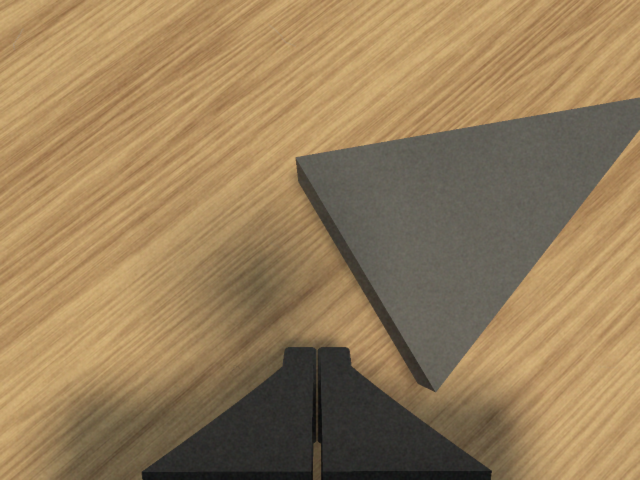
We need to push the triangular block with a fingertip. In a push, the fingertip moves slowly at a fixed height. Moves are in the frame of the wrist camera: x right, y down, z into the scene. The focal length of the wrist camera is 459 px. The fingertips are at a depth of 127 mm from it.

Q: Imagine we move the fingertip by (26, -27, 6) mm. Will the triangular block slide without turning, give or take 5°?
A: Yes

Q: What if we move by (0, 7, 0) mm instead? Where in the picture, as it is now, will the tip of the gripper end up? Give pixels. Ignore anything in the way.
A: (317, 399)

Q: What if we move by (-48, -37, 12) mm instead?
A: (156, 241)
